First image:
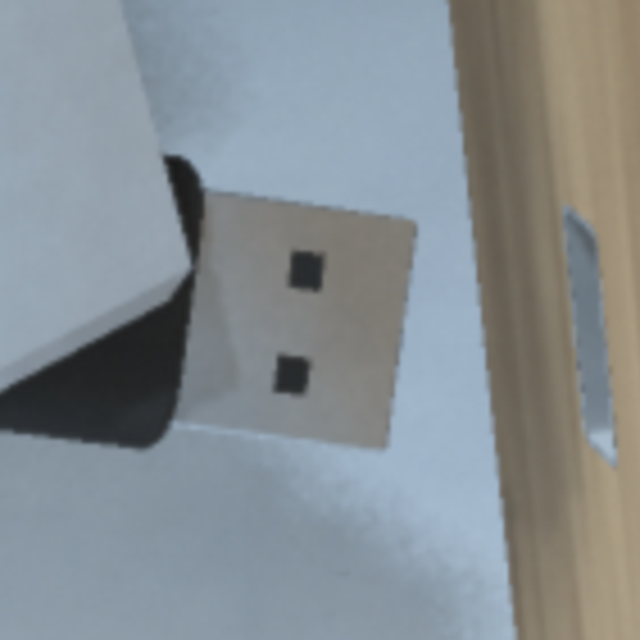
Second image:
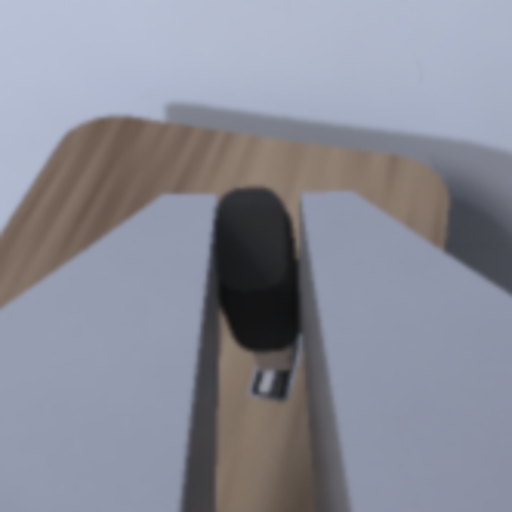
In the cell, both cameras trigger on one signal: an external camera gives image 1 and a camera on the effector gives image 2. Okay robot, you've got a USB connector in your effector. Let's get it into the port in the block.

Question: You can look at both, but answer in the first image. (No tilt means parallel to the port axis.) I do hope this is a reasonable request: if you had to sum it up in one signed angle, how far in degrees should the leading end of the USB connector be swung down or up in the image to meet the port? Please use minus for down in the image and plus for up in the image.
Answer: +18°
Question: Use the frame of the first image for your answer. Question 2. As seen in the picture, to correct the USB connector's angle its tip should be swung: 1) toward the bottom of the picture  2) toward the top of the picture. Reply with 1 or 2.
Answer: 2
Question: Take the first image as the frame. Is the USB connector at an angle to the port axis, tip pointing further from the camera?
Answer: Yes
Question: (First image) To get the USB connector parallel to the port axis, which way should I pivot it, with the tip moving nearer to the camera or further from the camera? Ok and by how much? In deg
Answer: 7° nearer
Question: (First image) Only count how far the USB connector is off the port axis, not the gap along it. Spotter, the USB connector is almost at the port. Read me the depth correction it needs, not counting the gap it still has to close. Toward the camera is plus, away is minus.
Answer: -0.7 mm
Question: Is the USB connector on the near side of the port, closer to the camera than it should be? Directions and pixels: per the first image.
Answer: Yes
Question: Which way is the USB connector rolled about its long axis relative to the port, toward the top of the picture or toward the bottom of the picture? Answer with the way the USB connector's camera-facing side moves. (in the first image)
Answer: Up
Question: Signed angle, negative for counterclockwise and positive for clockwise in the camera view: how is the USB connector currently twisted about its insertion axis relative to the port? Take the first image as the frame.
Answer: -14°
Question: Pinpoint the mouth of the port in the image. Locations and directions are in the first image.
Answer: (590, 336)
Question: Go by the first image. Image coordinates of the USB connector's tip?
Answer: (389, 336)
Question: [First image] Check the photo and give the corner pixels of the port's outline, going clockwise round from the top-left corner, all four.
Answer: (565, 209), (594, 234), (616, 463), (587, 435)
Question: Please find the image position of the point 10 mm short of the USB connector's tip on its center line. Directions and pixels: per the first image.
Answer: (206, 310)
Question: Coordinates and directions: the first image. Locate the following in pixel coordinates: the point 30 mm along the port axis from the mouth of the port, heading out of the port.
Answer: (34, 449)
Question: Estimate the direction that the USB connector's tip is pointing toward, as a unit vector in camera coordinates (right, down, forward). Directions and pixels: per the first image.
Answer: [0.95, 0.10, 0.30]
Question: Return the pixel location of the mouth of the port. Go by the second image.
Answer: (277, 363)
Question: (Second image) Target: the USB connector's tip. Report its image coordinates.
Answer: (273, 329)
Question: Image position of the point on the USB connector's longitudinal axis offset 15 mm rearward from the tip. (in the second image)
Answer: (263, 288)
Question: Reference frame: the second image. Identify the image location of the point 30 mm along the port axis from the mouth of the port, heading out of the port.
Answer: (277, 218)
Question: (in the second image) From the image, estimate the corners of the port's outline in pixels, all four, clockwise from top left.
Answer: (269, 328), (302, 333), (285, 400), (250, 394)
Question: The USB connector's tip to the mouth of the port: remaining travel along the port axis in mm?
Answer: 10.8 mm
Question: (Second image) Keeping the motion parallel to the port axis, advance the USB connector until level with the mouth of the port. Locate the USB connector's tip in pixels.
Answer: (273, 375)
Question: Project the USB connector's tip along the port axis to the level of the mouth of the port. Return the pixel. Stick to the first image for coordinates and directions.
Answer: (587, 296)
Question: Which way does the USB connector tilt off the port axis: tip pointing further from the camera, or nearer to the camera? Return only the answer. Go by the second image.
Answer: Further
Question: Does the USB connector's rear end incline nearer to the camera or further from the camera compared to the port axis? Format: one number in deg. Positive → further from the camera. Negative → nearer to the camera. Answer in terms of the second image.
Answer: -19
